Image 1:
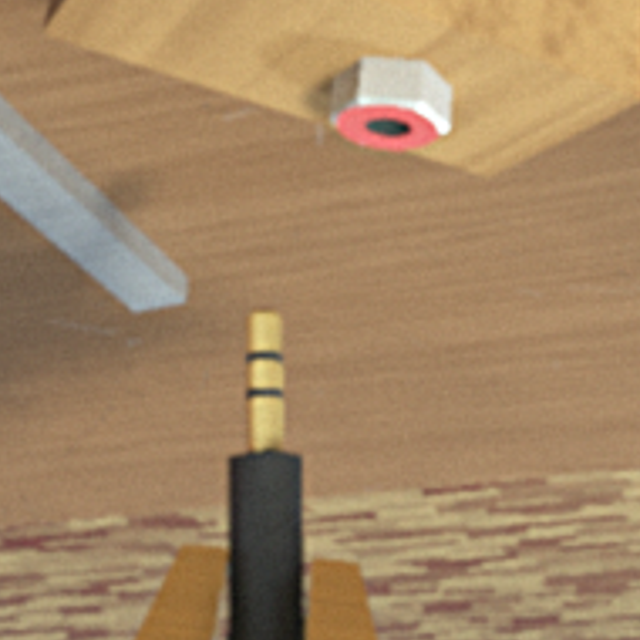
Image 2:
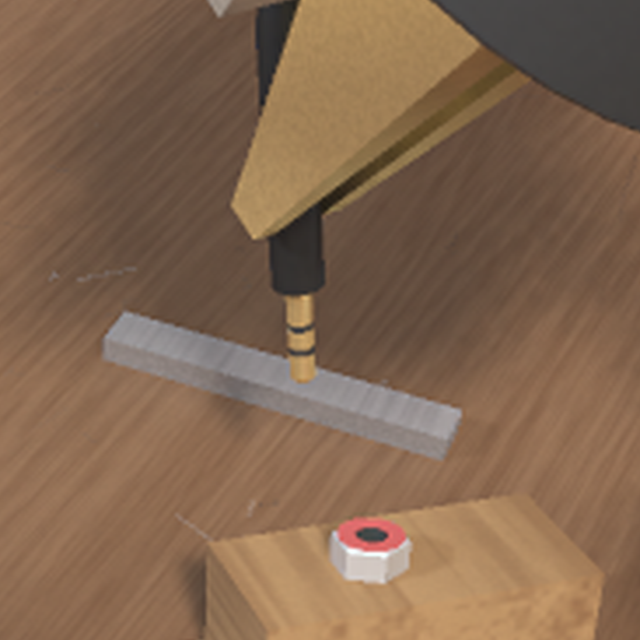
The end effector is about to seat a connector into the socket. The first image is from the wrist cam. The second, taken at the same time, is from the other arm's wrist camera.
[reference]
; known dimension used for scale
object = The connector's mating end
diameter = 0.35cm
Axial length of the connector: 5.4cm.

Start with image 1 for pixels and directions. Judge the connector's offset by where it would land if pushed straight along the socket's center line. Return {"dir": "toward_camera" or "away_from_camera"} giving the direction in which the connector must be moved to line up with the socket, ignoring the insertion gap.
{"dir": "toward_camera"}
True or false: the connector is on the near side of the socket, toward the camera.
False
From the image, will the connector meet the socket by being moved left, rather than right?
No
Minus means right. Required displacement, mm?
-10 mm
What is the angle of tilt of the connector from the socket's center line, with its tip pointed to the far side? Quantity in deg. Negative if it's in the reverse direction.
-1
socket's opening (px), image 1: (388, 127)
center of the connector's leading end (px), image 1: (263, 312)
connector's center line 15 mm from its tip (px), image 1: (264, 468)
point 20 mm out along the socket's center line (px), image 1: (368, 353)
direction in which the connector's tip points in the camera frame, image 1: [-0.03, -0.92, 0.40]
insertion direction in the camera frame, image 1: [0.10, -0.90, 0.41]
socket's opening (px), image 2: (371, 535)
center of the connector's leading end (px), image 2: (303, 378)
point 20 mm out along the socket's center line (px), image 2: (383, 392)
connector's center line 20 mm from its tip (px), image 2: (295, 240)
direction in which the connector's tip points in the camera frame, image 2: [0.10, 0.74, 0.66]
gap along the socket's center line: 11 mm
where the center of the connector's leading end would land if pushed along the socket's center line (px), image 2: (298, 455)
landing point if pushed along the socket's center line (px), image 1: (277, 205)
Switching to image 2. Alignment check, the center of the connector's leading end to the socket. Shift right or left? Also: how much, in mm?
10 mm right
